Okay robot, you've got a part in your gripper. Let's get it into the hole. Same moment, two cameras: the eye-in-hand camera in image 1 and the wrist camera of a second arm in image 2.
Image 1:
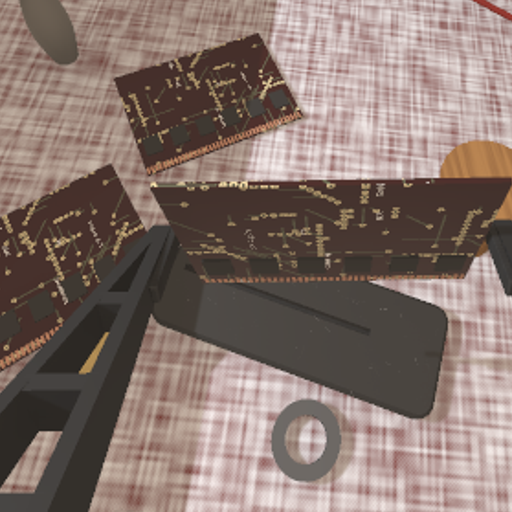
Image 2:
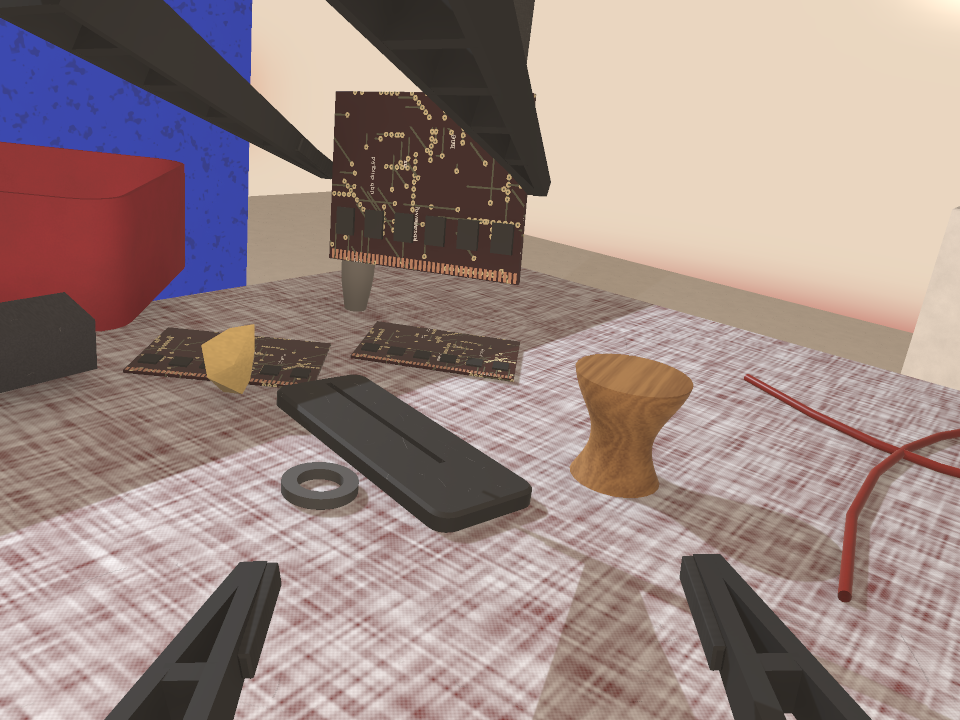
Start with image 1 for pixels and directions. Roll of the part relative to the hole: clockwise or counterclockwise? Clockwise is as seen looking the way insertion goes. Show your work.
Across its lower end, its midline runs from [208, 280] to [457, 276]
Matched to the hole, that would run from [219, 243] to [457, 317]
So it's rolled about 18° counterclockwise
So: counterclockwise

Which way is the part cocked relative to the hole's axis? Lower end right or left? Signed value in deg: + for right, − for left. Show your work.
Lower end at [333, 278]
50 mm back along its center line: [332, 208]
If it were straight, that would be at [353, 226]
The difference has a component of 21.1 px left
At about 3.95 px/mm, that's 21.1 / 3.95 = 5.3 mm
Its upper end leans asin(5.3 / 50) = 6° that way, so its lower end points right
So: 6

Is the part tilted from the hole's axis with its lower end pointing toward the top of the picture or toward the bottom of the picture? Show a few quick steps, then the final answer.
Lower end at [333, 278]
50 mm back along its center line: [332, 208]
If it were straight, that would be at [353, 226]
The difference has a component of 18.2 px toward the top of the picture
At about 3.82 px/mm, that's 18.2 / 3.82 = 4.8 mm
Its upper end leans asin(4.8 / 50) = 6° that way, so its lower end points toward the bottom of the picture
So: down

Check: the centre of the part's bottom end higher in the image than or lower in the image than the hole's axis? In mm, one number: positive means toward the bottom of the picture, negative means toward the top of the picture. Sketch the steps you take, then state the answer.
Lower end at [333, 278], hole at [276, 299]
Gap along the axis ≈ 69.3 mm
Pushed straight in, it lands at [316, 320]
Its miss has a component of 20.5 px toward the bottom of the picture
Scale that way ≈ 2.43 px/mm
Offset = 20.5 / 2.43 = 8.4 mm
So: 8.4

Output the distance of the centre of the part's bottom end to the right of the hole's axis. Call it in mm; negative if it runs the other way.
18.0

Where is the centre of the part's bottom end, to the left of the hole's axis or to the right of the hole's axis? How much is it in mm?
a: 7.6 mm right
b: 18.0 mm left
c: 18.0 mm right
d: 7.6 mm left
c
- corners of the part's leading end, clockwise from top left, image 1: [209, 278], [457, 274], [457, 279], [208, 283]
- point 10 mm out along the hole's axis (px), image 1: [276, 293]
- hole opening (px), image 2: [380, 419]
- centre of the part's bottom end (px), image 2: [417, 270]
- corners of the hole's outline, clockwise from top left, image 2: [326, 384], [331, 383], [444, 460], [438, 462]
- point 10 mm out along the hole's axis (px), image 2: [382, 397]
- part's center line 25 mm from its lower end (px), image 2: [422, 202]
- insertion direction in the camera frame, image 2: [-0.12, 0.93, 0.34]
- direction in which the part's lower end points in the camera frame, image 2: [-0.08, 0.98, 0.21]
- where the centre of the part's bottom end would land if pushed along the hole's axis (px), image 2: [402, 439]

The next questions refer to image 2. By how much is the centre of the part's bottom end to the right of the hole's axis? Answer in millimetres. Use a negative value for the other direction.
9.5

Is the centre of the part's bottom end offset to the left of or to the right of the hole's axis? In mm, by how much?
9.5 mm right
